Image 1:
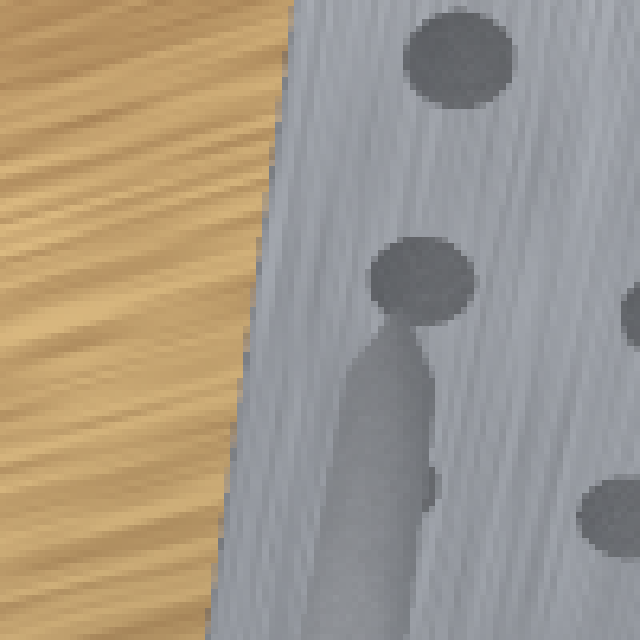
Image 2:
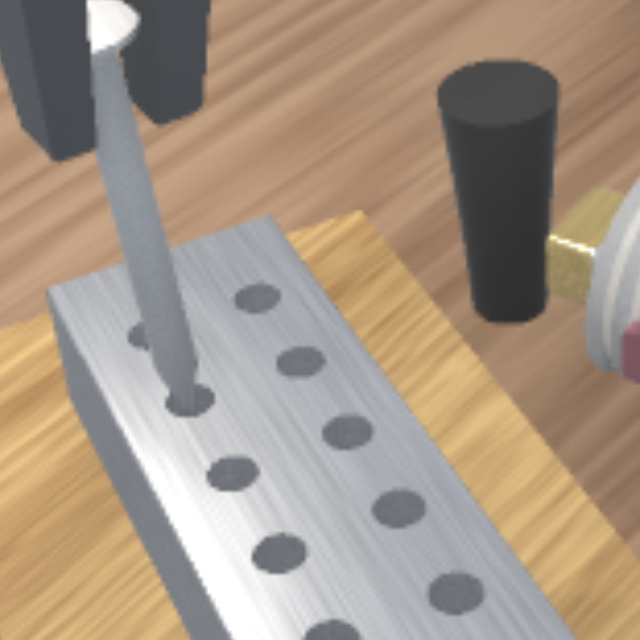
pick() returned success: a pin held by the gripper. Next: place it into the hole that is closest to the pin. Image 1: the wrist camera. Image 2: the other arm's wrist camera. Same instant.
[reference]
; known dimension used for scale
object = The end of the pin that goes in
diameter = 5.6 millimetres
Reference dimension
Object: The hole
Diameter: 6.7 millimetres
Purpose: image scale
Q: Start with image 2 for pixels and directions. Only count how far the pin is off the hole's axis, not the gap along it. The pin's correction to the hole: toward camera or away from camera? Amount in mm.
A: Away from camera, 2.5 mm.
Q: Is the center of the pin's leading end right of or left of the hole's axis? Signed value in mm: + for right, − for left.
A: -0.4
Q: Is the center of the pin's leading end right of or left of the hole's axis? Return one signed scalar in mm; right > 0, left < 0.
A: -0.4
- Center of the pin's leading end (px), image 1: [400, 313]
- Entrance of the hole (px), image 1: [421, 281]
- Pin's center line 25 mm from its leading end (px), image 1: [364, 562]
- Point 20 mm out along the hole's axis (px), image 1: [416, 481]
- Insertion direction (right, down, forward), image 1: [0.04, -0.44, 0.90]
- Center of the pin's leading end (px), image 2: [189, 412]
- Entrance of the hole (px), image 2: [190, 400]
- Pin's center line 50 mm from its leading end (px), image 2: [104, 95]
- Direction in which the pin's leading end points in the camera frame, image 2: [0.16, 0.80, 0.58]
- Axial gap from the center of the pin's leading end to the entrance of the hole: 0.2 mm
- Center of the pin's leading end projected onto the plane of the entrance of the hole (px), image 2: [189, 413]
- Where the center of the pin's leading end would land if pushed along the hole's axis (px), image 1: [401, 311]
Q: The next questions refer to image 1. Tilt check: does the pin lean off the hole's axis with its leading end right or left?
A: Right
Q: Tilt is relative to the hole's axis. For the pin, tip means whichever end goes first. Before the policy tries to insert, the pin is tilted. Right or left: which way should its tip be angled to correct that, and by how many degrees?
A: Left, 3 degrees
